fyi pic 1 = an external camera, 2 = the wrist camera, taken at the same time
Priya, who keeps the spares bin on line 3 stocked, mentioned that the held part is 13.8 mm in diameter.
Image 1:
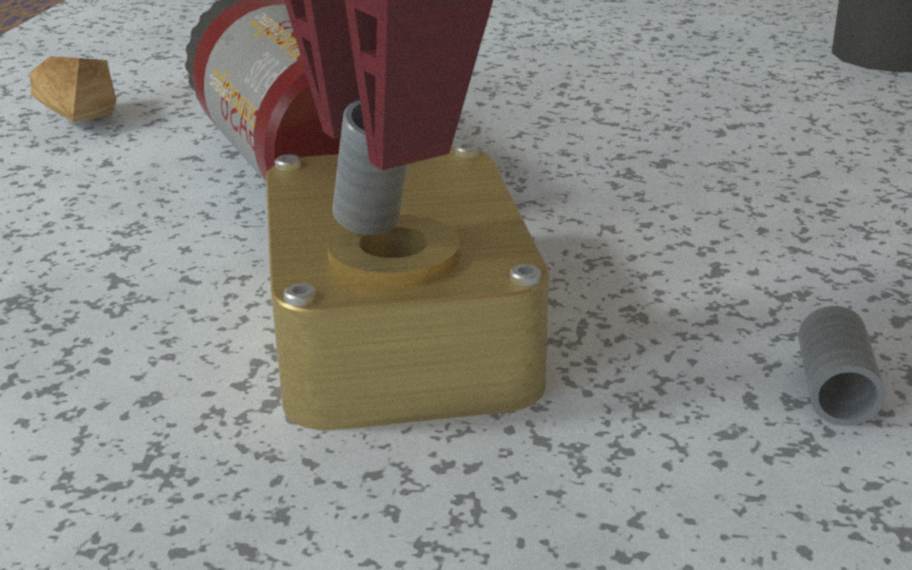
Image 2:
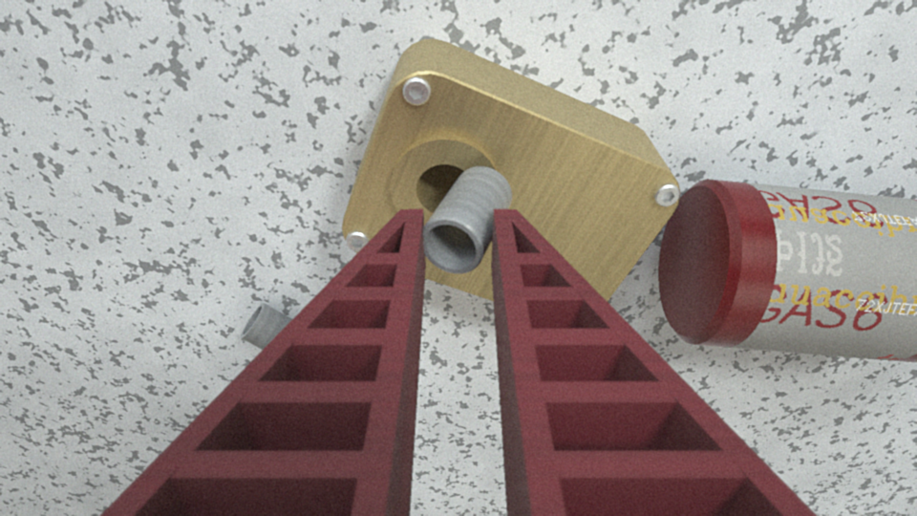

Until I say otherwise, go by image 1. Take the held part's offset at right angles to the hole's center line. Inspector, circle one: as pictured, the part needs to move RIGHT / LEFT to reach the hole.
Right
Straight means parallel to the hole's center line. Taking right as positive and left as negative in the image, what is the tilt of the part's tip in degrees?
-8.7°
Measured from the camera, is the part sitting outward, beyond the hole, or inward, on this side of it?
Outward
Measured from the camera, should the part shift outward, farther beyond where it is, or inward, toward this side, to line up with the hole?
Inward
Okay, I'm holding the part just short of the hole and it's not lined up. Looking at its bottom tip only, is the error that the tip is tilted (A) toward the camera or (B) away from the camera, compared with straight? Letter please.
B
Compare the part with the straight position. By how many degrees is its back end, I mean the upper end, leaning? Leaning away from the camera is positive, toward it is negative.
-16.3°
